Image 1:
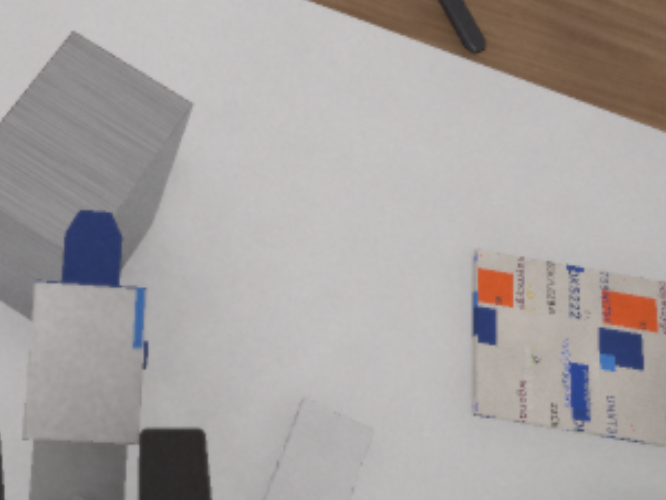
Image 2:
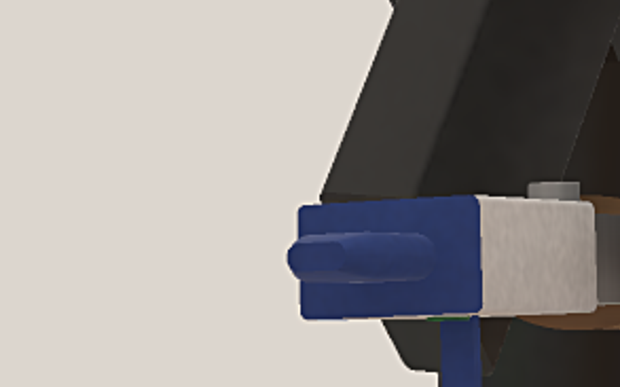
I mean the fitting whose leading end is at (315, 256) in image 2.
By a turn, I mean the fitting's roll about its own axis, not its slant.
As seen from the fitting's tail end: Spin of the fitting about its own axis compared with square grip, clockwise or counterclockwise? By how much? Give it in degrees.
7° clockwise
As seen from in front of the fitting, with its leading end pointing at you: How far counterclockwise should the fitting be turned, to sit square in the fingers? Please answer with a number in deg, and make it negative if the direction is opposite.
-7
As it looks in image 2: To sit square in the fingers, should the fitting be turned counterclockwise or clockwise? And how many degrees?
7° clockwise
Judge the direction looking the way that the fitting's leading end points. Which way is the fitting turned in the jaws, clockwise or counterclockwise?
clockwise
